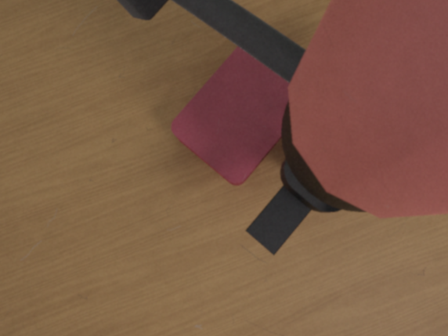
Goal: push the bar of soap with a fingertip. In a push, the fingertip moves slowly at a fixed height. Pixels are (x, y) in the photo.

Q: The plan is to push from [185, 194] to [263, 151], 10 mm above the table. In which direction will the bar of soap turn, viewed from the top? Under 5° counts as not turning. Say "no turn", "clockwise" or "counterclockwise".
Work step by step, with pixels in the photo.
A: In the photo, it goes mostly right.
The center of mass is at [247, 108].
The push's line passes below the center of mass.
Pushing right, below the center of mass, turns it counterclockwise.
Answer: counterclockwise
